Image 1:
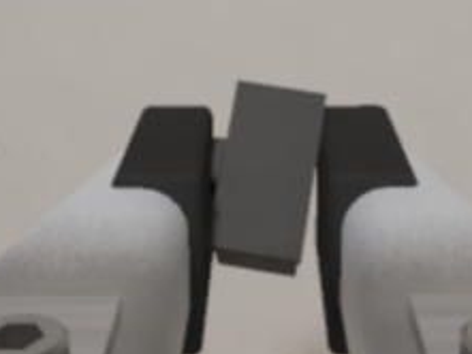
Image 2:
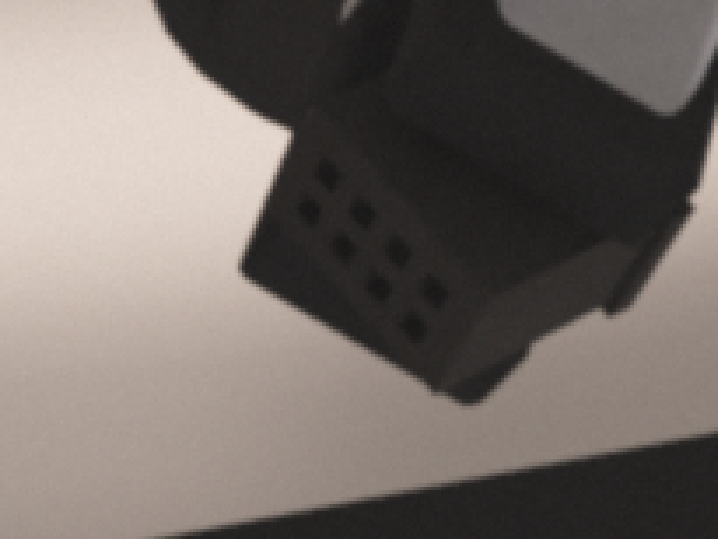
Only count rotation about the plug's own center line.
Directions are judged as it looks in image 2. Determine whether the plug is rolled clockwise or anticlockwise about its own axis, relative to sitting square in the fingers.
anticlockwise

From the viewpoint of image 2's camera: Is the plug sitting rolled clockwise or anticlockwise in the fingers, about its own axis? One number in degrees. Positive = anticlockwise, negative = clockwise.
10

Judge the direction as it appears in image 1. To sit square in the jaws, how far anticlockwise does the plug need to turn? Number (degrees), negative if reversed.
10

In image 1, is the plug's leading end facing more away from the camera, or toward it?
away

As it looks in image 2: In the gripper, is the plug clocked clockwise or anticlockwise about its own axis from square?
anticlockwise
